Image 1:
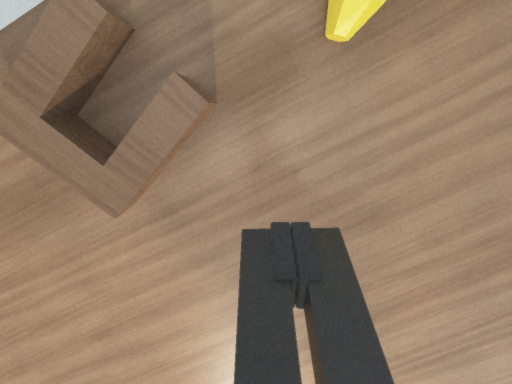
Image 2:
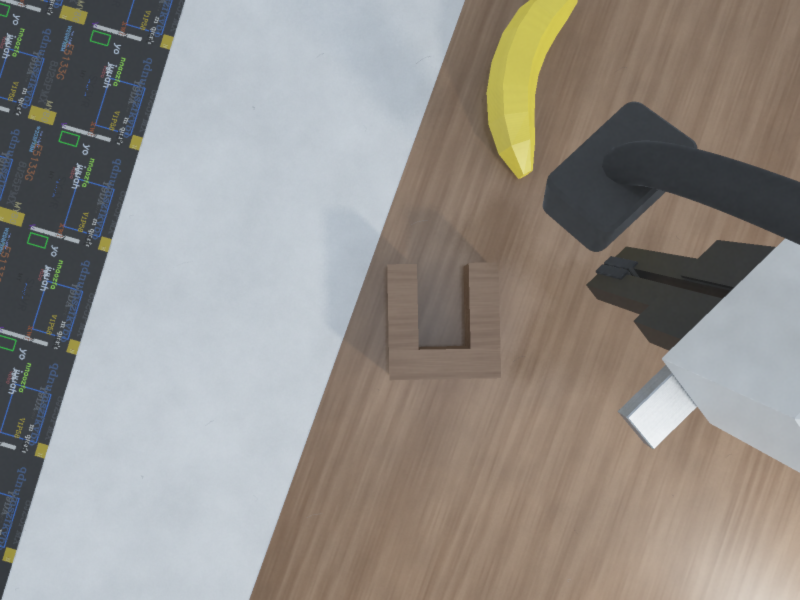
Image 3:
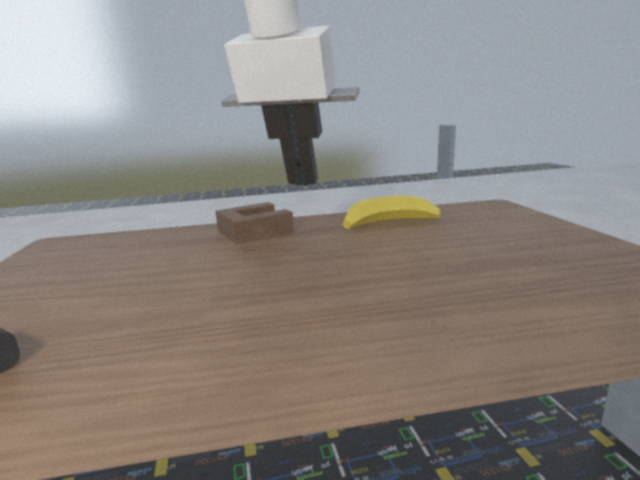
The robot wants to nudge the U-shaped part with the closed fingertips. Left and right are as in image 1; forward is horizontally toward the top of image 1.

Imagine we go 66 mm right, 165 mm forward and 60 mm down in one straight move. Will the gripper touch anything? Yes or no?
Yes
